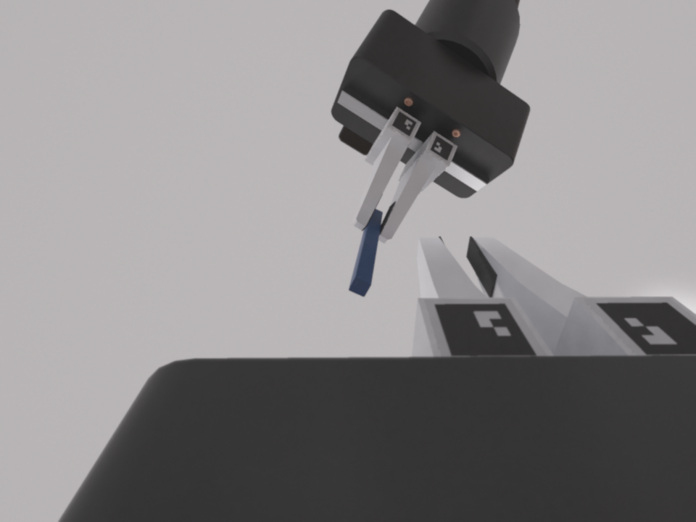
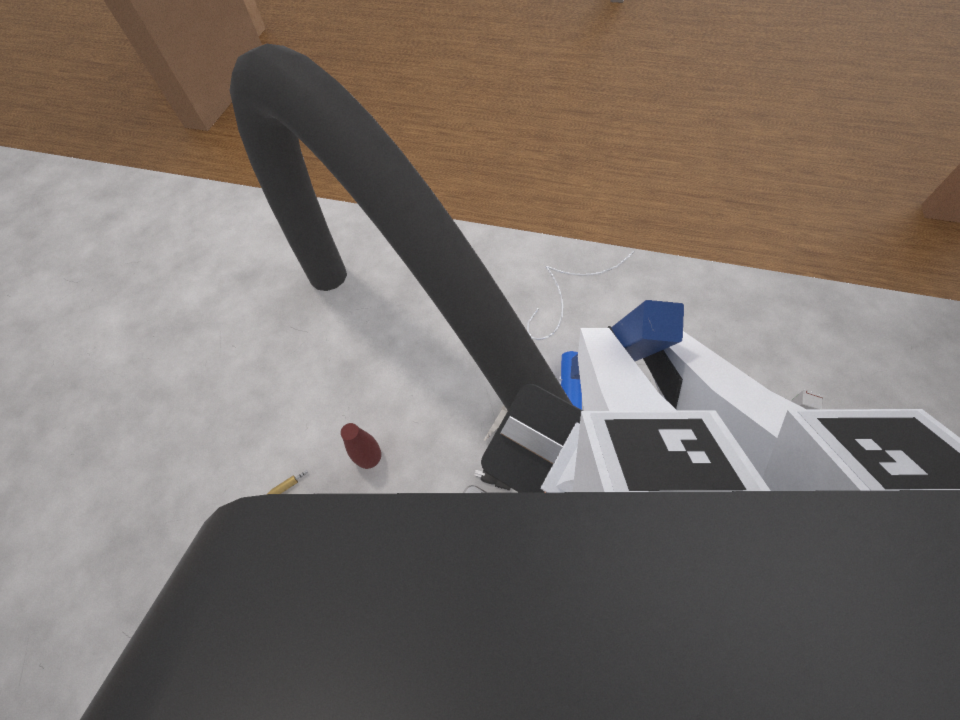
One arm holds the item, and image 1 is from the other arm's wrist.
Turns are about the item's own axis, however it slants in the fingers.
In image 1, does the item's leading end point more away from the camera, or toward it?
Toward
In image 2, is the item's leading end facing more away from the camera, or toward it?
Away
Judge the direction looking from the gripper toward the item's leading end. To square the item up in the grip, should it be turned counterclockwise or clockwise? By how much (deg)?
Counterclockwise, 6°
